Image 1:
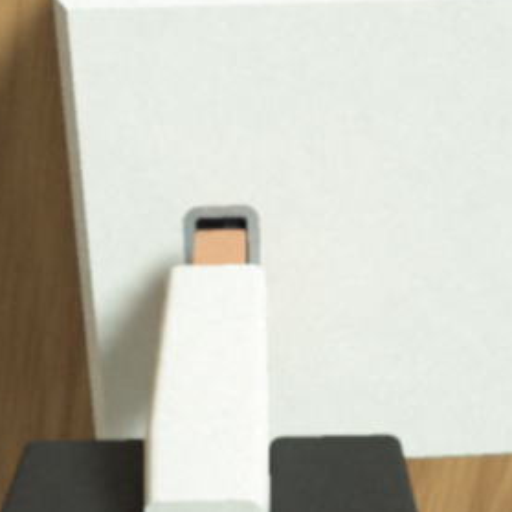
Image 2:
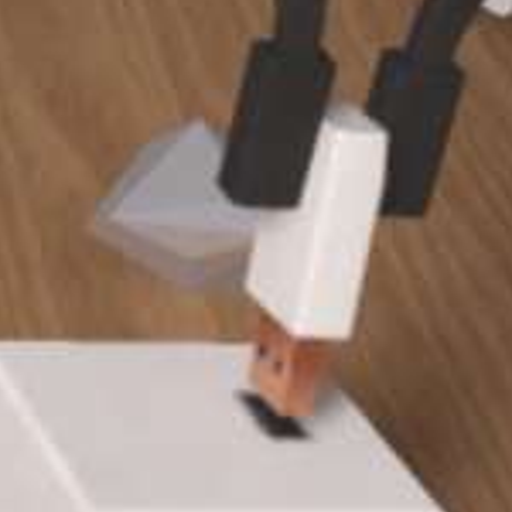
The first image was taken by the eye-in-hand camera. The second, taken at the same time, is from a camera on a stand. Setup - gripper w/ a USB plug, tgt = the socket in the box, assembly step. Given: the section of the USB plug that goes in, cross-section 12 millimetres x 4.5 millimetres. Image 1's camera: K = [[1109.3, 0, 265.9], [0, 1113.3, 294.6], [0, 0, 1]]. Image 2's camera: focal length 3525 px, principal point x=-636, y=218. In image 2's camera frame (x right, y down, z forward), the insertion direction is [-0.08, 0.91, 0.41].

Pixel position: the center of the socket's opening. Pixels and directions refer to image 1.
x=223, y=277

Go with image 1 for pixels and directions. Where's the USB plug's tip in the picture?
x=222, y=287

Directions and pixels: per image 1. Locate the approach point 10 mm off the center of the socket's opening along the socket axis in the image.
x=225, y=324

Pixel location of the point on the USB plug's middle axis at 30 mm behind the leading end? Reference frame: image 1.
x=212, y=498

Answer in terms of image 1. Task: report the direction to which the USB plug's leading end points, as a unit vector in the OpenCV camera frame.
[-0.01, -0.50, 0.87]

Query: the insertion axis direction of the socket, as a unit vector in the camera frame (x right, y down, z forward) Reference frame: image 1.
[-0.06, -0.42, 0.90]

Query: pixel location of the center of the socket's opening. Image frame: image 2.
x=273, y=415

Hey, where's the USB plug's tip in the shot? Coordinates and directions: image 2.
x=278, y=399

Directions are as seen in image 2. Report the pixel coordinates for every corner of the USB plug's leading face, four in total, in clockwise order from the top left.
x=245, y=381, x=277, y=383, x=312, y=418, x=279, y=416

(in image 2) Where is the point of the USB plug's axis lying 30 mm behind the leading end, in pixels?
x=324, y=184

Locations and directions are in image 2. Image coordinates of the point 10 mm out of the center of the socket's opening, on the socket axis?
x=287, y=347

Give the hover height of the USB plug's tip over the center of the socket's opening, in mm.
2.5 mm

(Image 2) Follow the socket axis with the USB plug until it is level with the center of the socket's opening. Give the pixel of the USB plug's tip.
x=274, y=416

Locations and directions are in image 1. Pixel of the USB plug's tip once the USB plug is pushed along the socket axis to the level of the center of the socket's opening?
x=222, y=276

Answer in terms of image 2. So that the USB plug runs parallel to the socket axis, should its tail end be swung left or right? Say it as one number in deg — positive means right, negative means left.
0

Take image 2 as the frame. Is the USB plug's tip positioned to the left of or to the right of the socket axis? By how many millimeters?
Right, 0.1 mm

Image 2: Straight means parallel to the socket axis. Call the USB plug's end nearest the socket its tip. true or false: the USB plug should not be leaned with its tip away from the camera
false

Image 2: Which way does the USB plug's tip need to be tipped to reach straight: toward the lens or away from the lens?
Away from the lens, by 5°.
